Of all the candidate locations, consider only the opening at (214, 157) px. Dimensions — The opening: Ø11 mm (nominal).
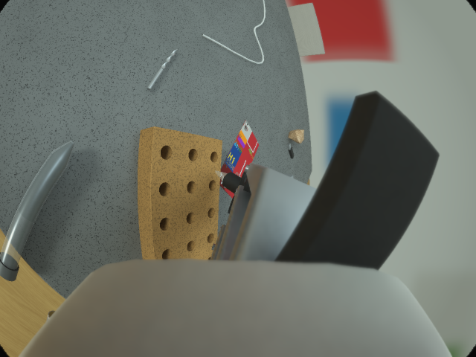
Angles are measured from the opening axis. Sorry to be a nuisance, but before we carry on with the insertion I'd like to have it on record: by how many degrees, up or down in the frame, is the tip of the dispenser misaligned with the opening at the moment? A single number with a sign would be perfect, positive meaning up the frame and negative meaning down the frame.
+22°
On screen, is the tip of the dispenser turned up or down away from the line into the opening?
up
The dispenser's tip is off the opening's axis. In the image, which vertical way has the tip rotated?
Up
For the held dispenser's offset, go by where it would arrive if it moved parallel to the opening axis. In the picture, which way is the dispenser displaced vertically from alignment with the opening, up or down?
Down
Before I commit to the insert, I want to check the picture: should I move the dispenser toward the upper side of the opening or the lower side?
Move it toward the upper side in the picture.
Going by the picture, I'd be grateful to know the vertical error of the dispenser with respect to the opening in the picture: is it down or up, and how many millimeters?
Down, 14 mm
